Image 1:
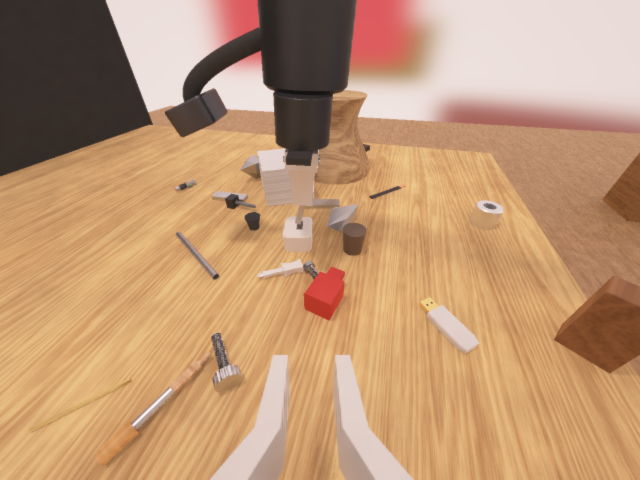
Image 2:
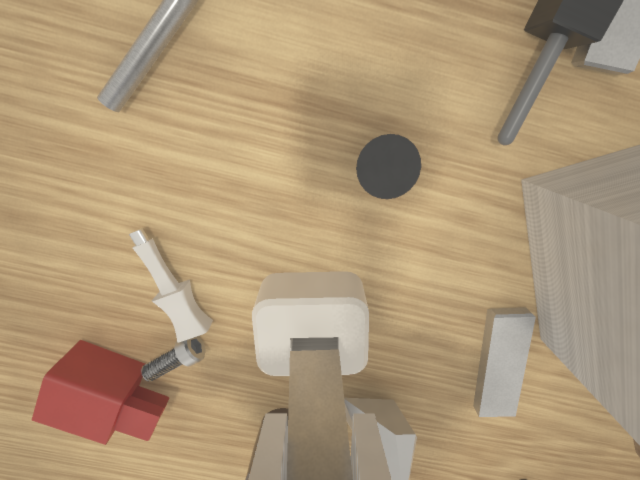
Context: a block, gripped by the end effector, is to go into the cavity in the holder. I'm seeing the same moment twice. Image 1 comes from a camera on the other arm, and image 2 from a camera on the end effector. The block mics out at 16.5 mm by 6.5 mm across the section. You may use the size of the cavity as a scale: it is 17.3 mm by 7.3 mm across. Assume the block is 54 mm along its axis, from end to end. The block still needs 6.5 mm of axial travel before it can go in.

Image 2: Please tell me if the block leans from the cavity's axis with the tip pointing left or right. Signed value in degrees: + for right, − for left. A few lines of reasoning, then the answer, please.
Tip at [314, 353]
30 mm back along its center line: [318, 445]
If it were straight, that would be at [312, 427]
The difference has a component of 6.0 px right
At about 3.7 px/mm, that's 6.0 / 3.7 = 1.6 mm
Its tail end leans asin(1.6 / 30) = 3° that way, so its tip points left
Answer: -3
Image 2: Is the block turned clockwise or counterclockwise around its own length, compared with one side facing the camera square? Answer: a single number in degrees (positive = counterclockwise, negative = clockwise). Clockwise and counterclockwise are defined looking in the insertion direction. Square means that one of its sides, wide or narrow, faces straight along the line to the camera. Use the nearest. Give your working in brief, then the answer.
Across its tip, its midline runs from [293, 354] to [335, 353]
Square to the camera, that would run from [293, 354] to [335, 352]
So it's rolled about 1° clockwise
Answer: -1
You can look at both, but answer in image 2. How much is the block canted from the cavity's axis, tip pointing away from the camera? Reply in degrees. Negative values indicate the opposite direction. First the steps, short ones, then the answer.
Tip at [314, 353]
30 mm back along its center line: [318, 445]
If it were straight, that would be at [312, 427]
The difference has a component of 22.4 px away from the camera
At about 2.75 px/mm, that's 22.4 / 2.75 = 8.1 mm
Its tail end leans asin(8.1 / 30) = 16° that way, so its tip points towards the camera
Answer: -16
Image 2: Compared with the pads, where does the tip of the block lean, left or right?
left
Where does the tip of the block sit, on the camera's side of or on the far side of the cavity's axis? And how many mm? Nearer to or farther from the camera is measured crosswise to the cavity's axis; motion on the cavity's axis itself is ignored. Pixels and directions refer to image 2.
camera's side, 1.7 mm
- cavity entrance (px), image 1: [299, 225]
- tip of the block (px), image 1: [298, 220]
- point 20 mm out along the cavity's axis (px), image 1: [299, 211]
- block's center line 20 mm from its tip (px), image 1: [302, 206]
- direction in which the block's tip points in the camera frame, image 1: [-0.26, 0.78, 0.57]
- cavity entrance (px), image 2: [314, 346]
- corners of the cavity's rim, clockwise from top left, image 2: [290, 338], [338, 337], [338, 354], [291, 355]
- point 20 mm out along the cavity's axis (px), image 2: [313, 386]
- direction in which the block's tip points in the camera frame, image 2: [-0.05, -0.59, 0.80]
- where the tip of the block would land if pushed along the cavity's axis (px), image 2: [314, 342]
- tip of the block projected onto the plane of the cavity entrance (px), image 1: [298, 225]
